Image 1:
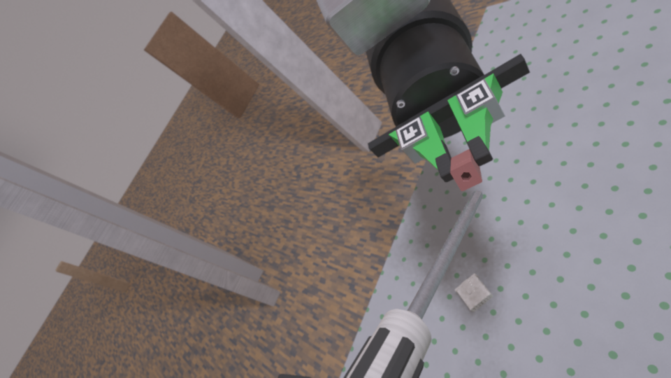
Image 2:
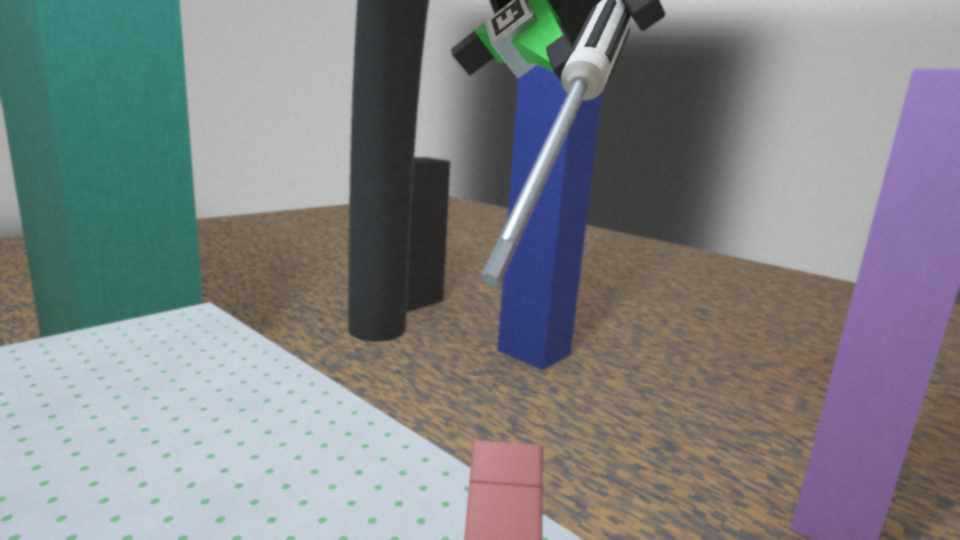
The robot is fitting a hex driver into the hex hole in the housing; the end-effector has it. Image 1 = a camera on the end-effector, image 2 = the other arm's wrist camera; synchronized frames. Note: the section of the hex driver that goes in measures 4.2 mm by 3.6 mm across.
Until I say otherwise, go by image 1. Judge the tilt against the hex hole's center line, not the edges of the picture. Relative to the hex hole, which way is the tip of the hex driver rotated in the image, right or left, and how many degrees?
Right, 16.0 degrees

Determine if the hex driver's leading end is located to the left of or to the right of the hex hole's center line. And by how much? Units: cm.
0.40 cm right

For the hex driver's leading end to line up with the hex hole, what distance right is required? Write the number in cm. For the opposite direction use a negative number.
-0.40

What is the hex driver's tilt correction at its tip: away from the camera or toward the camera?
The tip needs 5.4° away from the camera.

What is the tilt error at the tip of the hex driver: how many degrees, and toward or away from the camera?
5.4° toward the camera

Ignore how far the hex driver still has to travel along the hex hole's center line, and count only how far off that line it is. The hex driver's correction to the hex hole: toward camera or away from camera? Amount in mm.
Away from camera, 3.6 mm.

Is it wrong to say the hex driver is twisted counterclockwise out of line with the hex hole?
Yes

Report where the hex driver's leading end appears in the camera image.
(477, 194)

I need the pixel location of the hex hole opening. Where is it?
(466, 176)

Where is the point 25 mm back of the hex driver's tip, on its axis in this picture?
(460, 227)

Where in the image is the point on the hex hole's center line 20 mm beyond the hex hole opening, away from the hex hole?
(467, 191)

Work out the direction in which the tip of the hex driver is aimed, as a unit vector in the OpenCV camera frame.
[0.52, -0.42, 0.75]

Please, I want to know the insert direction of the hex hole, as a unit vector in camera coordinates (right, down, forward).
[0.29, -0.32, 0.90]

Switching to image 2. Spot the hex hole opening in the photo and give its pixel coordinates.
(507, 455)

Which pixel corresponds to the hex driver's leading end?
(490, 280)

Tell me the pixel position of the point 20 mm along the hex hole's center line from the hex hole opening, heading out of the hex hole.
(512, 348)

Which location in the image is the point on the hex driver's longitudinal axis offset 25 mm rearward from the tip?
(528, 197)

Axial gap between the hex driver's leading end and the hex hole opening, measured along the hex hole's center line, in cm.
3.41 cm

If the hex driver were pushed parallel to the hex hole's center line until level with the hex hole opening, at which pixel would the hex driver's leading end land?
(475, 449)

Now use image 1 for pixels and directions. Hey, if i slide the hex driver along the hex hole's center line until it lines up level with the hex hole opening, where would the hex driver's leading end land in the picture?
(474, 168)

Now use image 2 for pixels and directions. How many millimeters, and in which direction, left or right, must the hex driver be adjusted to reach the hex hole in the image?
5.1 mm, right

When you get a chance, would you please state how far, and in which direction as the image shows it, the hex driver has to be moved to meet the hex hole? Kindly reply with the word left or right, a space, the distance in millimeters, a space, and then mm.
right 5.1 mm
